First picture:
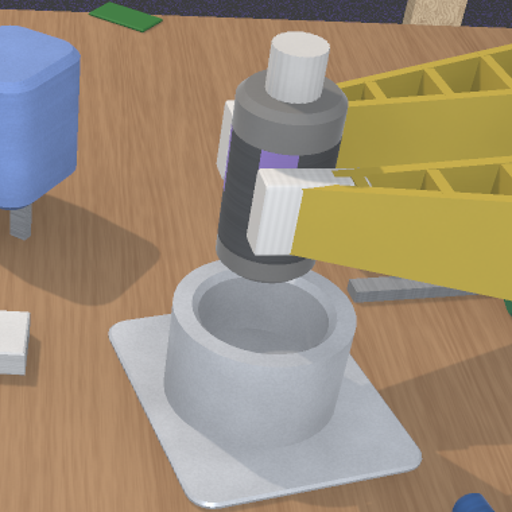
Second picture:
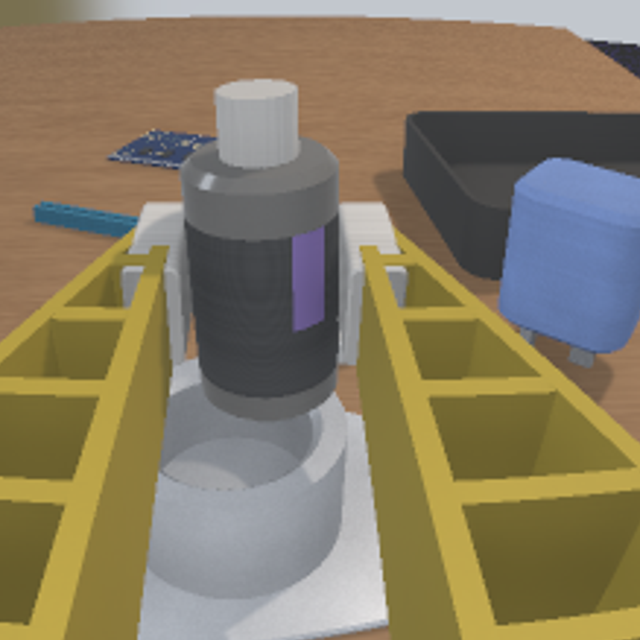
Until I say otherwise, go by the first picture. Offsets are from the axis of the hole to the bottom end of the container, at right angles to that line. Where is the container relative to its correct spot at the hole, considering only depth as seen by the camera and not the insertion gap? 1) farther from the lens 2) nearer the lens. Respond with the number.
1
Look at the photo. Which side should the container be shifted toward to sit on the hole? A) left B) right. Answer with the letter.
B
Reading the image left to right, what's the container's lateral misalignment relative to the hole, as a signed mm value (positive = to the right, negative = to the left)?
-2.5 mm
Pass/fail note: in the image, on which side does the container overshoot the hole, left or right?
Left
